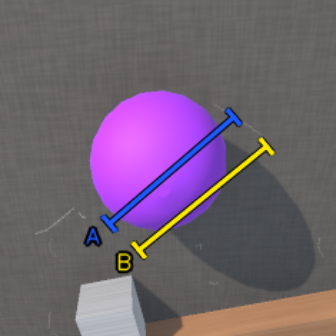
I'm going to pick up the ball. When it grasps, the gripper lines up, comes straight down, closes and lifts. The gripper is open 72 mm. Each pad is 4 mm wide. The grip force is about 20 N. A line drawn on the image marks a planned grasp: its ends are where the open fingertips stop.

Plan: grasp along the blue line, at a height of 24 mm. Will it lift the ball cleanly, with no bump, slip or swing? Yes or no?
Yes
